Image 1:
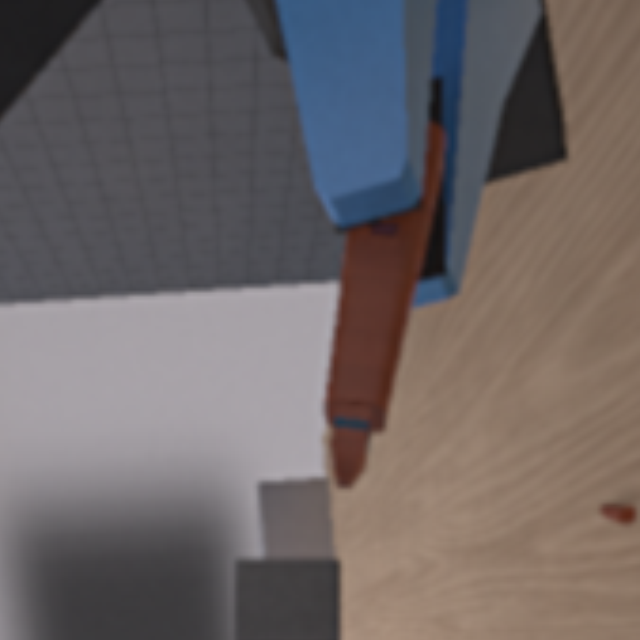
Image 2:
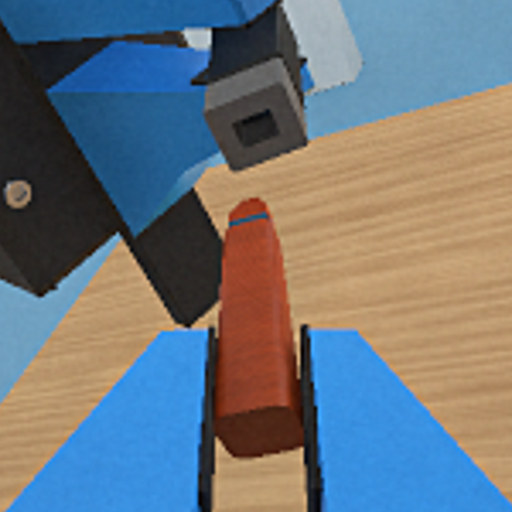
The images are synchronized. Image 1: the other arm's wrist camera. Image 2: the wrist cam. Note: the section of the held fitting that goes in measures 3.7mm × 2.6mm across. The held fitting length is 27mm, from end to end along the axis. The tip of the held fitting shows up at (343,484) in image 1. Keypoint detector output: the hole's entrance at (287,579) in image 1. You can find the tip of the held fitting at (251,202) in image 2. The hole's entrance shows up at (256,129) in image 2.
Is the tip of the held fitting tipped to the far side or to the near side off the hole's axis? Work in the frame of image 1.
far side
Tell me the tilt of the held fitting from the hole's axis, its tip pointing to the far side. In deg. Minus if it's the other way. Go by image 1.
+2
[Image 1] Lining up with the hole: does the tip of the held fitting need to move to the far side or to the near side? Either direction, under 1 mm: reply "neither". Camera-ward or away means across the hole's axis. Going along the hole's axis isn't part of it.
far side
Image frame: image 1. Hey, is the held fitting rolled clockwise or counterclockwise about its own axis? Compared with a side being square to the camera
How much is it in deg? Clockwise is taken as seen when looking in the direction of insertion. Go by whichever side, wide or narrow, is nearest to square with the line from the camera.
Hard to tell from this view: probably between 18° clockwise and 17° counterclockwise. I'd look again from closer, or from another side.
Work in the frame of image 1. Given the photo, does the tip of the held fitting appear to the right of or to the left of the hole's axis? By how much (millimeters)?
4.2 mm right
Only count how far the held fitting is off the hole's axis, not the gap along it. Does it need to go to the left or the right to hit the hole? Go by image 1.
left
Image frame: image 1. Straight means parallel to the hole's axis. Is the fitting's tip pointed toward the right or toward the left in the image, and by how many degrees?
Toward the left, 10°
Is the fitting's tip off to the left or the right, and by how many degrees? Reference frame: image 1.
The left, 10°
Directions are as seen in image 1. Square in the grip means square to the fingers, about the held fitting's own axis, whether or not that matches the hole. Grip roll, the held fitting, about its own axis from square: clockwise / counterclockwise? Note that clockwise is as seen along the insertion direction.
counterclockwise
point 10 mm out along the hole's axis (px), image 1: (287,455)
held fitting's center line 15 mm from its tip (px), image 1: (376,296)
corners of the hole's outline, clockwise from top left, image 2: (230,123), (269,108), (281,134), (243,149)
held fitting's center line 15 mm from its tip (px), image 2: (255,317)
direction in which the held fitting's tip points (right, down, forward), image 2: [-0.04, -0.72, 0.69]
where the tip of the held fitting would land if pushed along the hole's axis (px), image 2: (251,169)
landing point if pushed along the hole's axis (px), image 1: (343,568)
